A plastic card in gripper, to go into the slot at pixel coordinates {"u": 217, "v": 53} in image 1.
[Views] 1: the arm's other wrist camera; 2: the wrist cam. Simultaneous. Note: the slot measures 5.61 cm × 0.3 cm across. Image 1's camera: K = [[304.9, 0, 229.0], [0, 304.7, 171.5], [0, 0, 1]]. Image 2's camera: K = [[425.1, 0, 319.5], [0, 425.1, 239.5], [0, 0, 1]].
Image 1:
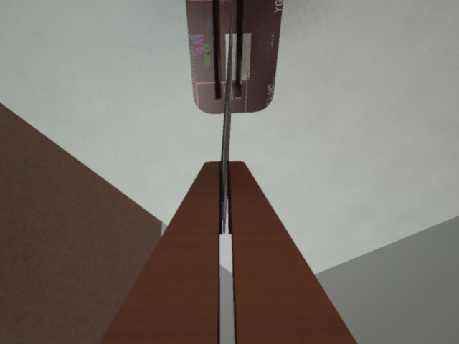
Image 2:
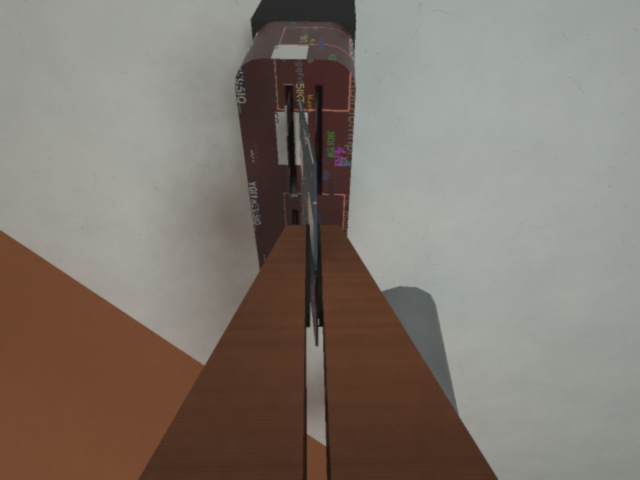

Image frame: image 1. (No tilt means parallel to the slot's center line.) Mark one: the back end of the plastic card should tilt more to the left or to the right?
right
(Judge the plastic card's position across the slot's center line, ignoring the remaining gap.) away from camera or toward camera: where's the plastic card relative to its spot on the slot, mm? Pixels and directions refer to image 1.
away from camera, 1.6 mm
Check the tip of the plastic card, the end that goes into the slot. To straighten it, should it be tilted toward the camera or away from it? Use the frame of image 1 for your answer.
Away from it
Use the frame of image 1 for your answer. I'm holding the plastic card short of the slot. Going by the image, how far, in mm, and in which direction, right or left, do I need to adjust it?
6.7 mm, left
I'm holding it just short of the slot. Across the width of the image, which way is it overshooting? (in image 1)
To the right.
